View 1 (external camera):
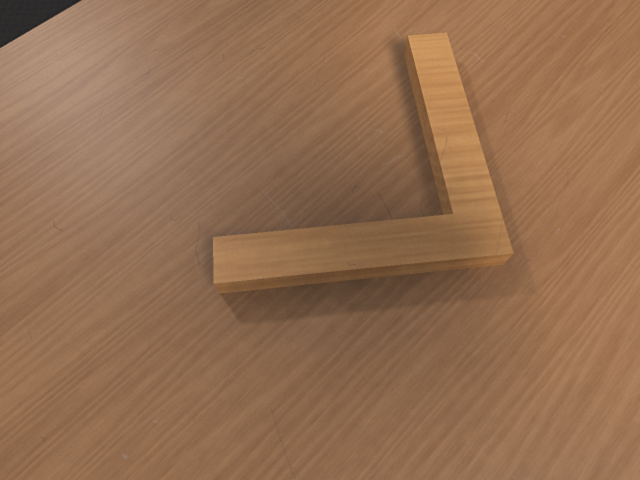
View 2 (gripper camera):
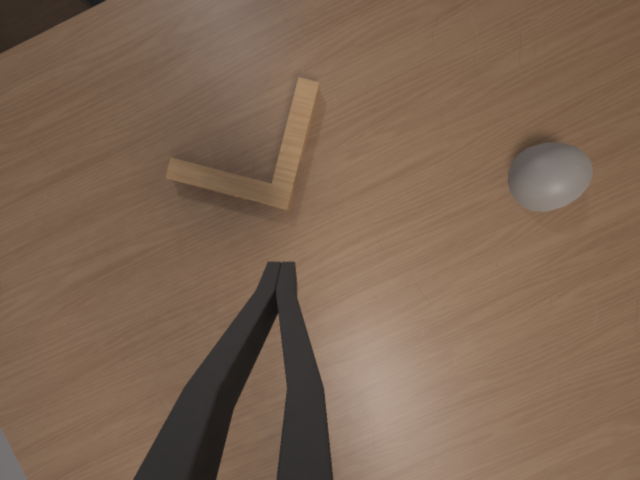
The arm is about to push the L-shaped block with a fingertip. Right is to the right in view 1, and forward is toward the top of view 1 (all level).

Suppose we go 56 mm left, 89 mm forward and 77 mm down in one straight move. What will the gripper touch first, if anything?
The L-shaped block
